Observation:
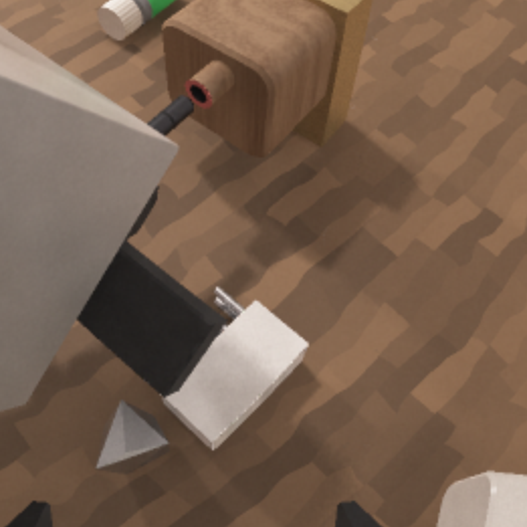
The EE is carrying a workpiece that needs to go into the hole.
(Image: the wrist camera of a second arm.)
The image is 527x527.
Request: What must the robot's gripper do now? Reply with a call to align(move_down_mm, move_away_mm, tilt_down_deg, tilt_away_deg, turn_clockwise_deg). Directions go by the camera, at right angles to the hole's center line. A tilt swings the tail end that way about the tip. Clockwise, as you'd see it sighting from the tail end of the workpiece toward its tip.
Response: align(0.1, 0.1, 0, 0, 0)
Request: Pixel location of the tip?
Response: x=188, y=102
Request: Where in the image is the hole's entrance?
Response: x=198, y=94
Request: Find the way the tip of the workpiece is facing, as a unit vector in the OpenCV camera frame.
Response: [0.66, -0.60, 0.45]
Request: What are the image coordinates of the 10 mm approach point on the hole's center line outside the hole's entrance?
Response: x=176, y=112
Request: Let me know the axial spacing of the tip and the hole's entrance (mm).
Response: 4.6
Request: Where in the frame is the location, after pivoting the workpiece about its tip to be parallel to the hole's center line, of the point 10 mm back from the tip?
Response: x=165, y=121
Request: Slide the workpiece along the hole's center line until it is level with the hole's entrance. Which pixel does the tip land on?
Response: x=198, y=93
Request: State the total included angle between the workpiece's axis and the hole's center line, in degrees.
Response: 0
